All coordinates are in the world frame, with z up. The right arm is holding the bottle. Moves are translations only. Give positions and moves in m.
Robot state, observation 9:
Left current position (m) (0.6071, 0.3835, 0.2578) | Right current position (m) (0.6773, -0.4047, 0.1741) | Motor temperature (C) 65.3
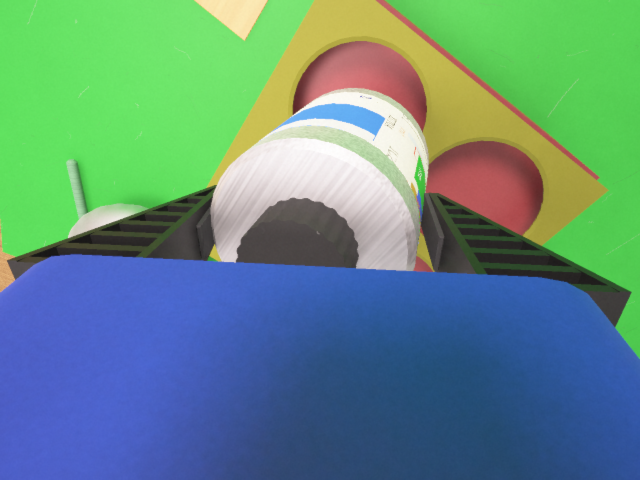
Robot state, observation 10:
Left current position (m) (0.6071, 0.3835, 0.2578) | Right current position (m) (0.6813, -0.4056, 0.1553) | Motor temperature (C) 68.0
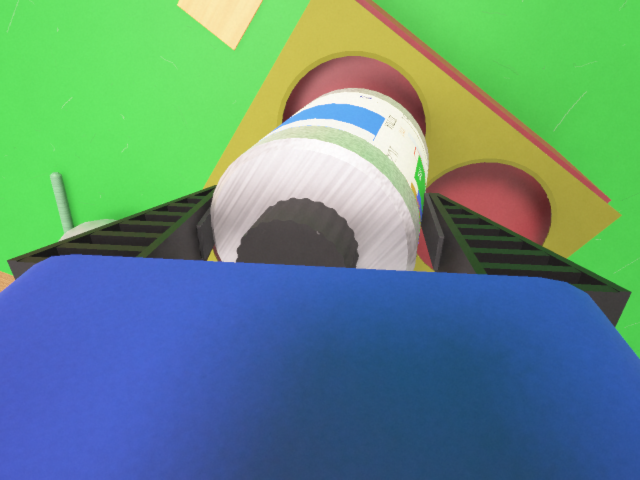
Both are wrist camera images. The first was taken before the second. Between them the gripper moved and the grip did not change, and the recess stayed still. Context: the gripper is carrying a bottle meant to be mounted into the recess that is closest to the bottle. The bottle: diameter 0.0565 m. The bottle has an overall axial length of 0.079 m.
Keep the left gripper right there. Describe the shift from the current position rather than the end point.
(0.0000, 0.0000, 0.0000)
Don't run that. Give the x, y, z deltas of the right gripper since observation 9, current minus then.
(0.0040, -0.0009, -0.0188)
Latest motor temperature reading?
68.0 C
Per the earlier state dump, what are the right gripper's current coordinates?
(0.6813, -0.4056, 0.1553)
